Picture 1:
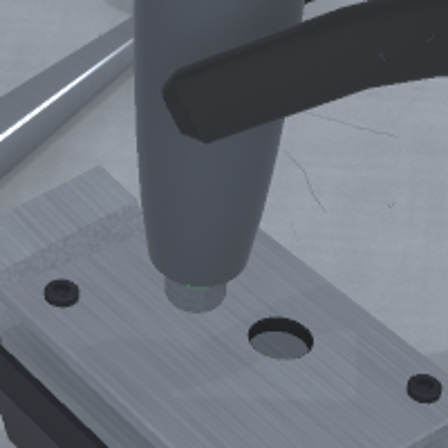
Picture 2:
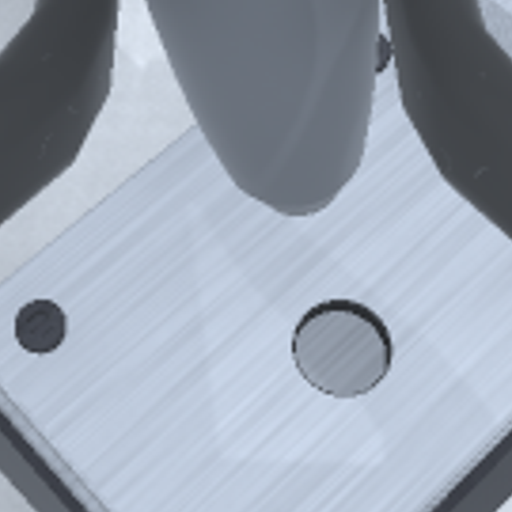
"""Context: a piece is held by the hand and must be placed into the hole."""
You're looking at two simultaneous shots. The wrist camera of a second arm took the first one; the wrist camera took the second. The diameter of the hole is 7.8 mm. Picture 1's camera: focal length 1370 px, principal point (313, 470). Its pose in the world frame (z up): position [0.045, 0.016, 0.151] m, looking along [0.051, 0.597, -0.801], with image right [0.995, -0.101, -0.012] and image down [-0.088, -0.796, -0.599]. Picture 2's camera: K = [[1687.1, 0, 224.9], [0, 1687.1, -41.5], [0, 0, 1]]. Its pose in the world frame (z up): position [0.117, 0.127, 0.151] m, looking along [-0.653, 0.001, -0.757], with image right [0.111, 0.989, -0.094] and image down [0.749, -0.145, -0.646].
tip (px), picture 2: (299, 177)
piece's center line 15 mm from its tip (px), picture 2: (283, 91)
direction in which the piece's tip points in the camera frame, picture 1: [-0.13, 0.57, 0.81]

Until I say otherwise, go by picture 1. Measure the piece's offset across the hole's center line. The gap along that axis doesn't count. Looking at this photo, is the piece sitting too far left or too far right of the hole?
It's sitting too far left.

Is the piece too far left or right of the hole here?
left
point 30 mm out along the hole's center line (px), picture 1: (314, 130)
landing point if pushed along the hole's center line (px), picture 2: (290, 220)
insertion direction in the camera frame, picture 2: [-0.05, 0.53, 0.85]
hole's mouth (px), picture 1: (280, 338)
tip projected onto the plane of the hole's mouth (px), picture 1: (189, 349)
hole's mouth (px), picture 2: (342, 347)

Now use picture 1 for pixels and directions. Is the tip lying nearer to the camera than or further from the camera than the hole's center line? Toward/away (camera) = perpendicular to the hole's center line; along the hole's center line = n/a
nearer

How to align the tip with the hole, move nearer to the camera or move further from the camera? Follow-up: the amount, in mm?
4.6 mm further

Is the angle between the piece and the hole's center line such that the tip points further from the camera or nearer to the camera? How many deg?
9° further
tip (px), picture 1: (195, 291)
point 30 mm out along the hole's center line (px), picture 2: (389, 201)
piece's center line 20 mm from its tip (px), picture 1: (205, 163)

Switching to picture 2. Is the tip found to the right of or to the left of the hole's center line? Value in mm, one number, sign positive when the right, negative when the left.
-6.9

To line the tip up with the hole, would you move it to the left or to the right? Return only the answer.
right
